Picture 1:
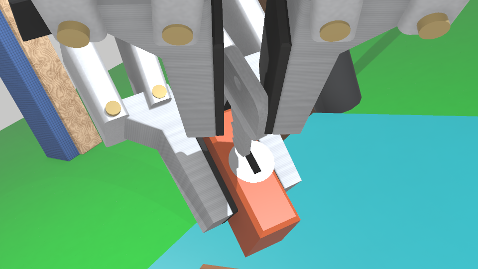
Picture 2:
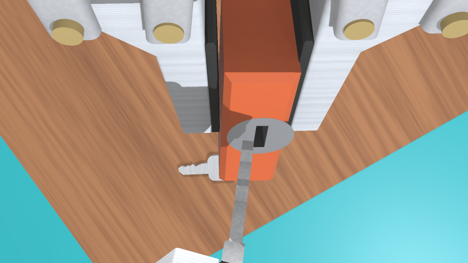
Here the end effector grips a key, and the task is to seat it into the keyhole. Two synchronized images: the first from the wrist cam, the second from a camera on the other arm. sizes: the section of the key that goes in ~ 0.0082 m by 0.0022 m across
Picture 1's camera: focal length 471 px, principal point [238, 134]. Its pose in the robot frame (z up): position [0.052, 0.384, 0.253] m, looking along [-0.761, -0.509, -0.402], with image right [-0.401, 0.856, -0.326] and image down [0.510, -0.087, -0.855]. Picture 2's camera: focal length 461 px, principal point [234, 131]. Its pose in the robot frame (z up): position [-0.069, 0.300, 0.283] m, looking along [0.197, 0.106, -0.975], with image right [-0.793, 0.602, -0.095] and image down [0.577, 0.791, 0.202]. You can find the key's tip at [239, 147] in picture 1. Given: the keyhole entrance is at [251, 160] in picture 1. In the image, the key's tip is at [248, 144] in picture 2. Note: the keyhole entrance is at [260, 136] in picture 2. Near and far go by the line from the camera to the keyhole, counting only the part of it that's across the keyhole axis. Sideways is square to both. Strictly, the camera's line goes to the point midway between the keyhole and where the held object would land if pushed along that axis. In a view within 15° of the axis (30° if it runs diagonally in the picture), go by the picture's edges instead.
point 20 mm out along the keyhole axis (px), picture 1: [266, 129]
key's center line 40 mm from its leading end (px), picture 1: [244, 76]
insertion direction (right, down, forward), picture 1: [-0.18, 0.47, 0.87]
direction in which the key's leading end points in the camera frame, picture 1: [-0.03, 0.42, 0.91]
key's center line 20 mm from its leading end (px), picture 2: [236, 240]
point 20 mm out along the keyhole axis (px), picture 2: [267, 227]
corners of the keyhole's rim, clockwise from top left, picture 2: [256, 125], [268, 125], [264, 146], [252, 147]
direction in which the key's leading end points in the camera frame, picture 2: [0.12, -0.83, 0.55]
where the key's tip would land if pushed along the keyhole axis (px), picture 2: [247, 127]
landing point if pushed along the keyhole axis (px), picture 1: [237, 153]
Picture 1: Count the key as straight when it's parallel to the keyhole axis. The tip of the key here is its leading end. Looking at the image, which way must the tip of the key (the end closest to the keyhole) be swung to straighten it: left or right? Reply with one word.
left
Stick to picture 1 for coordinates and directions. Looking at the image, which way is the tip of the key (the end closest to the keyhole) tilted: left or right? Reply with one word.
right
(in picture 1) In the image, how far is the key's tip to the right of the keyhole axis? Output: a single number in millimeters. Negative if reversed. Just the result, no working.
-4.9
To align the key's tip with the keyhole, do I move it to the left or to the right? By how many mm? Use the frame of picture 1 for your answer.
right, 4.9 mm
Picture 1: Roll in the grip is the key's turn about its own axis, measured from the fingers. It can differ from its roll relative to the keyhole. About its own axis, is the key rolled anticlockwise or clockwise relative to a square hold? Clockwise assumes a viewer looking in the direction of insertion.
anticlockwise
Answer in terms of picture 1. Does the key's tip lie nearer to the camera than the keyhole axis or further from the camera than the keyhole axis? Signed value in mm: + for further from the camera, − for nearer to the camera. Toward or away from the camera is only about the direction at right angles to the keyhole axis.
0.2
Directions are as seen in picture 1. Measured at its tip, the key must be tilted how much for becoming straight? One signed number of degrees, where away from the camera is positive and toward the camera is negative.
-6.5°
